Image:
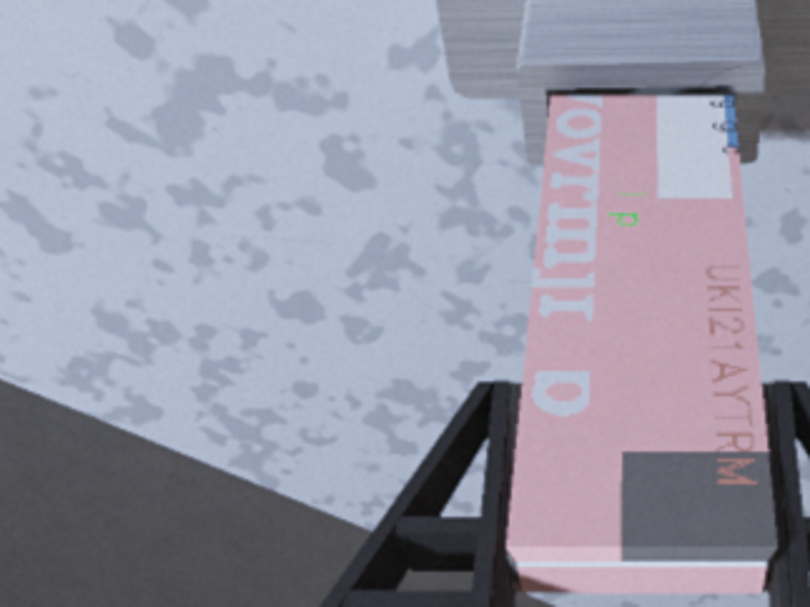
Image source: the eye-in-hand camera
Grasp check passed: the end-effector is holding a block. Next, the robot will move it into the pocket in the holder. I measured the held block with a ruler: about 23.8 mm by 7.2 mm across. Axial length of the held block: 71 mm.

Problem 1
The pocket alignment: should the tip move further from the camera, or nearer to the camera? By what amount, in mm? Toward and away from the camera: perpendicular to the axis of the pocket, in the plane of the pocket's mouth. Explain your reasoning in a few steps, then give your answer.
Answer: Tip at (641, 116), pocket at (641, 116)
Gap along the axis ≈ 5.0 mm
Pushed straight in, it lands at (641, 95)
Its miss has a component of 21.2 px nearer to the camera
Scale that way ≈ 6.27 px/mm
Offset = 21.2 / 6.27 = 3.4 mm
=> further, 3.4 mm
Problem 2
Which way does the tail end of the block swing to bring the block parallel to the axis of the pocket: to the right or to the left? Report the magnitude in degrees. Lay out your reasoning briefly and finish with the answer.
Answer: Tip at (641, 116)
50 mm back along its center line: (641, 399)
If it were straight, that would be at (641, 399)
The difference has a component of 0.0 px to the right
At about 9.74 px/mm, that's 0.0 / 9.74 = 0.0 mm
Its tail end leans asin(0.0 / 50) = 0° that way
=> 0°
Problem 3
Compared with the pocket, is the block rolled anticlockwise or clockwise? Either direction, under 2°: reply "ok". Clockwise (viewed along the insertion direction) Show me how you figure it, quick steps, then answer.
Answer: Across its tip, its midline runs from (559, 116) to (724, 116)
Matched to the pocket, that would run from (559, 117) to (724, 115)
So it's rolled about 1° clockwise
=> ok
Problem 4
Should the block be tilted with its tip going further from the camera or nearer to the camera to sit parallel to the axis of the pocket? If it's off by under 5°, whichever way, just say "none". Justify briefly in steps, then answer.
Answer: If it were straight, the block would be seen about 34° from end-on
It's seen about 34° from end-on
Its tail end leans 34 - 34 = 0°
=> none
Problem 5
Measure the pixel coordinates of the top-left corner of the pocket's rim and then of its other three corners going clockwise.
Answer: (545, 88), (736, 85), (733, 142), (551, 145)
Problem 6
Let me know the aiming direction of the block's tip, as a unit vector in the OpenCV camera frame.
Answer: [0.00, -0.75, 0.66]
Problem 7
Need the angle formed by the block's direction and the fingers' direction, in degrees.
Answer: 7°
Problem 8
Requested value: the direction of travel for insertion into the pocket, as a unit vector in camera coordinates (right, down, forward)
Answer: [0.00, -0.75, 0.66]
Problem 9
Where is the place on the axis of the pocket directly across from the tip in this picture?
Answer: (641, 137)
